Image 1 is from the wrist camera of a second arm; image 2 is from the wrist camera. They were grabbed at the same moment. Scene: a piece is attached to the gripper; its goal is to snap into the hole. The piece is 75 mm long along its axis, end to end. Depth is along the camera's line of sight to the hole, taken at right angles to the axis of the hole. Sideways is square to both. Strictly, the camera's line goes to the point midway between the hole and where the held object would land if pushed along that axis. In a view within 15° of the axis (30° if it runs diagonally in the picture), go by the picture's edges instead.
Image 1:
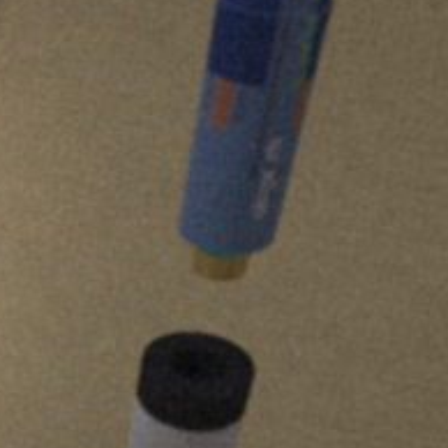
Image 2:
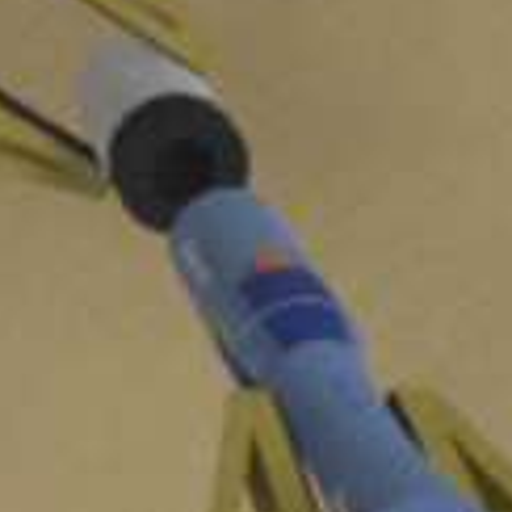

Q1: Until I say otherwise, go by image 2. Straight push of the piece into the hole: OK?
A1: Yes. It's lined up and straight, so slide it straight in.
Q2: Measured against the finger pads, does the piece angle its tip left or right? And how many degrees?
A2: Left, 4°
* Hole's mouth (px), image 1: (198,363)
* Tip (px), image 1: (218,267)
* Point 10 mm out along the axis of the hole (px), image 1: (209,310)
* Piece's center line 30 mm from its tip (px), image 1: (262,57)
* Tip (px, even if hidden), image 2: (213,223)
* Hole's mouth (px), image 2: (183,173)
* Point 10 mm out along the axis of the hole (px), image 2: (200,200)
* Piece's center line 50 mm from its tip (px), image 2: (334,418)
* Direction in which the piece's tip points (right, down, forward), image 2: [-0.05, -0.44, 0.90]
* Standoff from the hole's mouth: 17.7 mm
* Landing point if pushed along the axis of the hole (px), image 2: (182,172)
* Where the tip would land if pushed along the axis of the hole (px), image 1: (198,363)
